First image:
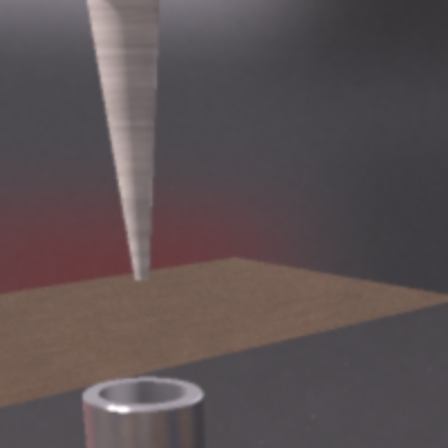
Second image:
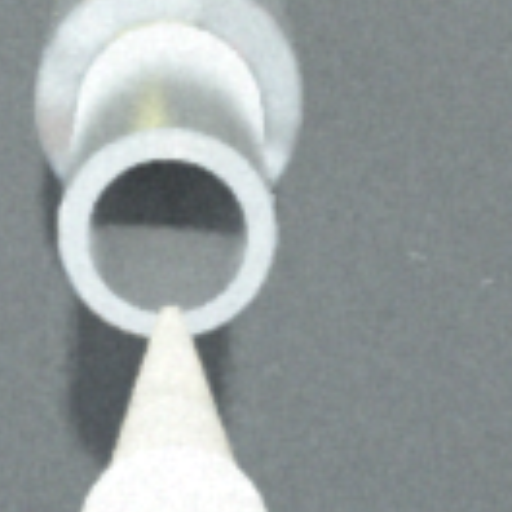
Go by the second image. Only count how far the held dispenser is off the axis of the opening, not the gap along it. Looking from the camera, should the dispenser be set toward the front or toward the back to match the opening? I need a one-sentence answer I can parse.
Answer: It should be set toward the front.
